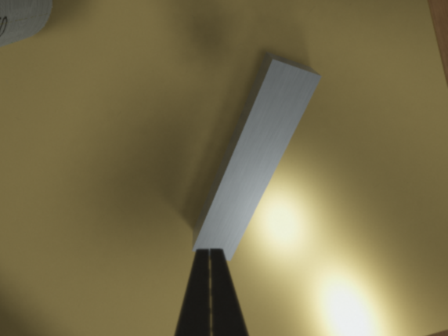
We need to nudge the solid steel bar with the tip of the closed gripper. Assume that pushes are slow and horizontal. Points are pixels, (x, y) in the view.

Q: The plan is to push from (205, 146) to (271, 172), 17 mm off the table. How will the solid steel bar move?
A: It slides, and turns clockwise by about 15° (seen from above).
